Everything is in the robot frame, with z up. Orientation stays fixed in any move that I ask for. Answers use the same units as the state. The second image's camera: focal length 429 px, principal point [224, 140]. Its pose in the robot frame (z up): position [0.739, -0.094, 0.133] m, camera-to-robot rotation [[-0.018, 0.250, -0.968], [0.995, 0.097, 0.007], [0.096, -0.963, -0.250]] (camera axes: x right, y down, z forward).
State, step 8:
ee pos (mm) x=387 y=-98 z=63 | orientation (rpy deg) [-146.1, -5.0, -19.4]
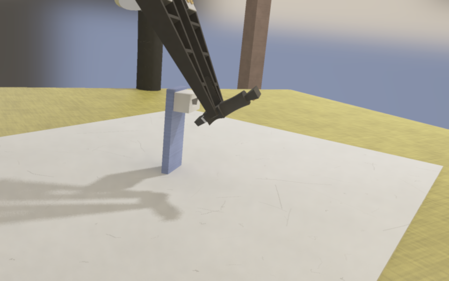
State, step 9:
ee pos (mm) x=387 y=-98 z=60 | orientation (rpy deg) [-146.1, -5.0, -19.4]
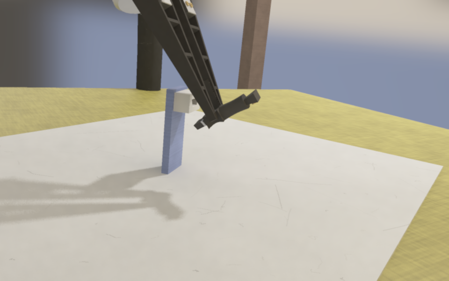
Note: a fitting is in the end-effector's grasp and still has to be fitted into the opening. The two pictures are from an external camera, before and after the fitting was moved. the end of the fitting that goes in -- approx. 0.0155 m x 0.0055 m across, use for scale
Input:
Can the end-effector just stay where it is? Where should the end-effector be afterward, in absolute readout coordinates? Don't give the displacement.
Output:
x=387 y=-98 z=60

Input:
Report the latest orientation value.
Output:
[-146.1, -5.0, -19.4]

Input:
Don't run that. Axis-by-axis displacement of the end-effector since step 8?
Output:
x=0 y=0 z=-3
